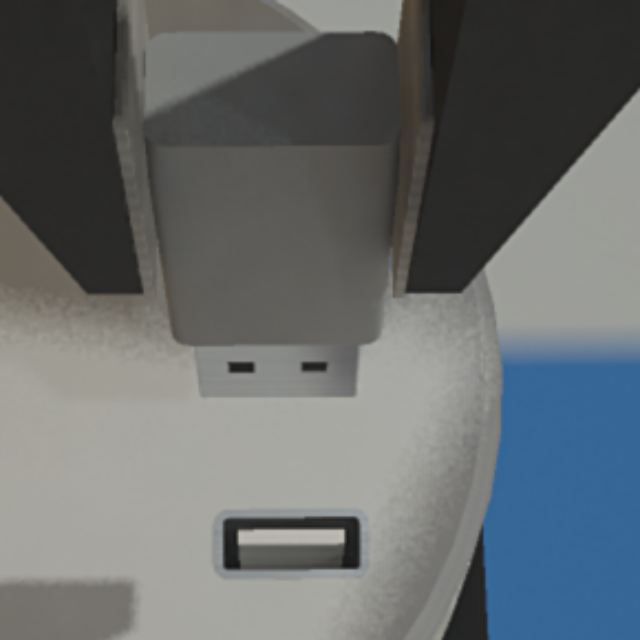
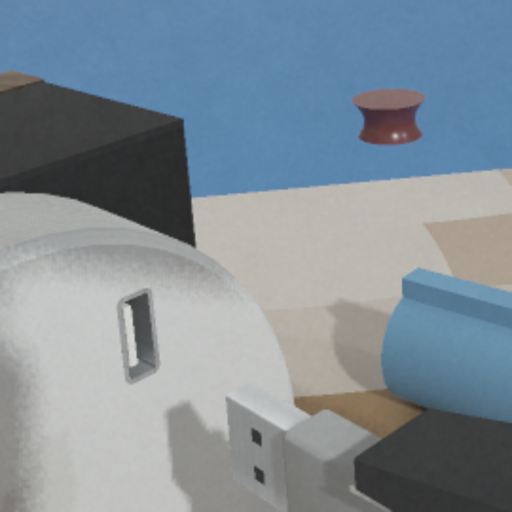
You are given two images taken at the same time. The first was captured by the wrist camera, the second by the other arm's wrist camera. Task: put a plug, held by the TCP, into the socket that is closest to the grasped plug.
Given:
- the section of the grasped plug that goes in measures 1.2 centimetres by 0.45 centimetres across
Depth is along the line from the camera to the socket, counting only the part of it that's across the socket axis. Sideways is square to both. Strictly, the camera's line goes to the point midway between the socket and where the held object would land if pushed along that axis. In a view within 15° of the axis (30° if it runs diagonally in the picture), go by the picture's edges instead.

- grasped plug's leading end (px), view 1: (278, 371)
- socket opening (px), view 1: (291, 543)
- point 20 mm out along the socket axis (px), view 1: (293, 468)
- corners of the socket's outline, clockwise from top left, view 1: (222, 517), (360, 516), (361, 569), (222, 571)
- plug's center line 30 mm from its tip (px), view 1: (273, 162)
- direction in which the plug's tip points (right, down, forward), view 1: [0.00, 0.33, 0.94]
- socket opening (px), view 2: (138, 336)
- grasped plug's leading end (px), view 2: (241, 429)
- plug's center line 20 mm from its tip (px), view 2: (357, 502)
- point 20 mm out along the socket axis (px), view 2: (227, 383)
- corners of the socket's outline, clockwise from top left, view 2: (120, 303), (147, 291), (156, 367), (129, 380)
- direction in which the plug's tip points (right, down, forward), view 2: [-0.58, -0.14, 0.80]
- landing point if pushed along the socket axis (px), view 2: (112, 355)
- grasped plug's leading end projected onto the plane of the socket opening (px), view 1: (278, 492)
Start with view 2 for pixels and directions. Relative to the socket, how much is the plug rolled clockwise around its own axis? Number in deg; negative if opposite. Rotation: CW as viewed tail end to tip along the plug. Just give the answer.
0
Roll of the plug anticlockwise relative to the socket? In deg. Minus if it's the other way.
0
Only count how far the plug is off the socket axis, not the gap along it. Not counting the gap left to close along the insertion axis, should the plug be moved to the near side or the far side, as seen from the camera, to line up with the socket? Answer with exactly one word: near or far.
far
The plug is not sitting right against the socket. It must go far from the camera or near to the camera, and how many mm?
Far from the camera, by 2.8 mm.
